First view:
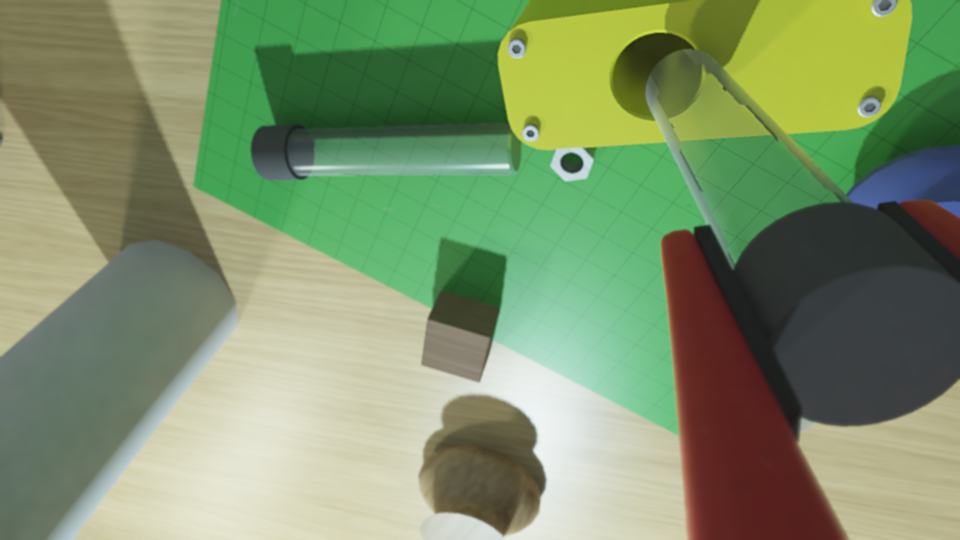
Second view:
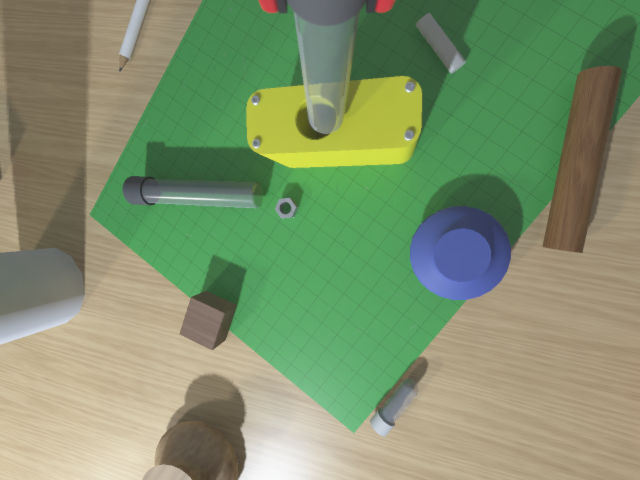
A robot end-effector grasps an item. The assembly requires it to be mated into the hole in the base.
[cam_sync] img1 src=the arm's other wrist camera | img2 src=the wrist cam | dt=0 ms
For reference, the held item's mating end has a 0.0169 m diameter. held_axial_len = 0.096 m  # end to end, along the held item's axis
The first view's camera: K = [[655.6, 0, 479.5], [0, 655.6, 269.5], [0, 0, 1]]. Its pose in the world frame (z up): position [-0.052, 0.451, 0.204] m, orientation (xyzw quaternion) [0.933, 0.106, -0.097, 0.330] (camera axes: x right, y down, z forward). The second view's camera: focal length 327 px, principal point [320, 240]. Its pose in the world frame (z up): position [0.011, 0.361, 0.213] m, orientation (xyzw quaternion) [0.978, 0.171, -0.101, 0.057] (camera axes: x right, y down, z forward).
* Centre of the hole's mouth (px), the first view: [656, 77]
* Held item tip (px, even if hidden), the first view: [683, 86]
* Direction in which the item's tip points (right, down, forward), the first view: [0.07, -0.52, 0.85]
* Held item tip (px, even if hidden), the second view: [326, 116]
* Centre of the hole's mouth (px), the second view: [316, 117]
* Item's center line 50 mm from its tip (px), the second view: [326, 59]
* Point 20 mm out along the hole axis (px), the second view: [305, 104]
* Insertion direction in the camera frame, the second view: [0.22, -0.08, 0.97]
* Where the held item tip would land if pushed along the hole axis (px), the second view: [327, 119]
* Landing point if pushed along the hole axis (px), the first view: [683, 79]
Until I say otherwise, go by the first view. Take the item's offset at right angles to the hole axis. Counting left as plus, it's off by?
-6.1 mm
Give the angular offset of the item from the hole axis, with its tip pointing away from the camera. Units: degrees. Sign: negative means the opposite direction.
6
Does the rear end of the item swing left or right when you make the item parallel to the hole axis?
Left
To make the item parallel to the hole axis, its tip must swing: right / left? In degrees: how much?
Right, 11°
